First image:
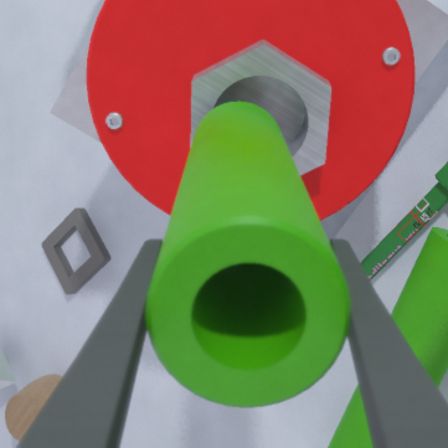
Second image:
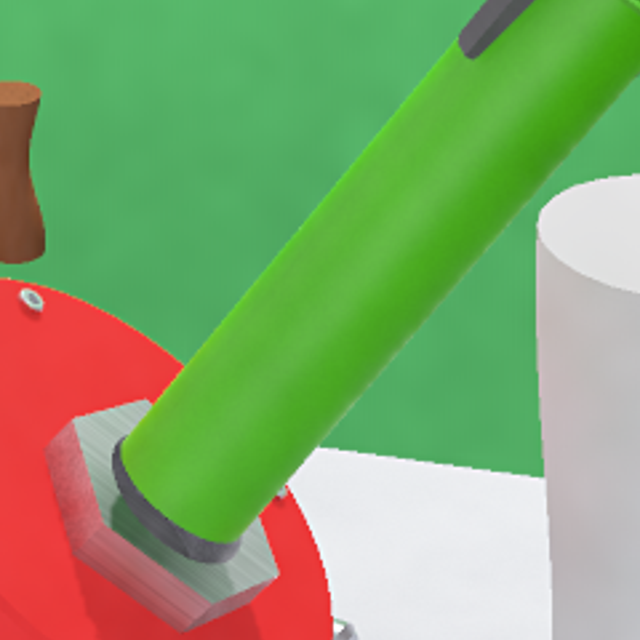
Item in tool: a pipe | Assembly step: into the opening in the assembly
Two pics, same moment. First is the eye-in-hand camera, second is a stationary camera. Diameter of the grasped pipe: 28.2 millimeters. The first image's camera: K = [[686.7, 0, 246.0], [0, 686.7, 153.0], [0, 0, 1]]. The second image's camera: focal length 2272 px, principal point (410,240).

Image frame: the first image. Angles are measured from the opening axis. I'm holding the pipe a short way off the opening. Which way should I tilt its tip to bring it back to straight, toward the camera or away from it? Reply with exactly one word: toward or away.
toward

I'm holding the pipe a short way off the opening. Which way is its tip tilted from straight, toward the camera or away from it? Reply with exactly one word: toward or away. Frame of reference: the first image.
away

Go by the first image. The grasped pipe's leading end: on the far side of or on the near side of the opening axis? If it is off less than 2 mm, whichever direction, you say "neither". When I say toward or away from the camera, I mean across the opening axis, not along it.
far side

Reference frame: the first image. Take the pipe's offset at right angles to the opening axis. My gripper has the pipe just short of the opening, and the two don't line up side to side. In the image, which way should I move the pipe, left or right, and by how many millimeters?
Right, 6.9 mm
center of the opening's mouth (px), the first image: (259,123)
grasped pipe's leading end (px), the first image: (238,146)
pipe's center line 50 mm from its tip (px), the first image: (240,184)
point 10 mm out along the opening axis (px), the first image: (260,132)
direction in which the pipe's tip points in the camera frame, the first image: [-0.02, -0.20, 0.98]
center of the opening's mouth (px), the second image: (177,497)
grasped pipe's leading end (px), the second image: (182,488)
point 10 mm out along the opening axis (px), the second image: (210,465)
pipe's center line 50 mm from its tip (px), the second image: (347,293)
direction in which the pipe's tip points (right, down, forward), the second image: [-0.62, 0.73, 0.27]
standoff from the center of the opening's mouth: 0.0073 m
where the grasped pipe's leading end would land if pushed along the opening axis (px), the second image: (158,512)
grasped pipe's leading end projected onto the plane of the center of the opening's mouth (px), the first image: (238,138)

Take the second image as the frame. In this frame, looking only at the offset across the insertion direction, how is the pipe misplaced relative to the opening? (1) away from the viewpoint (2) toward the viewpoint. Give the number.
2

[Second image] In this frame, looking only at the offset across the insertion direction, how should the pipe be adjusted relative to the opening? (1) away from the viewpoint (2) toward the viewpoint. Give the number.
1
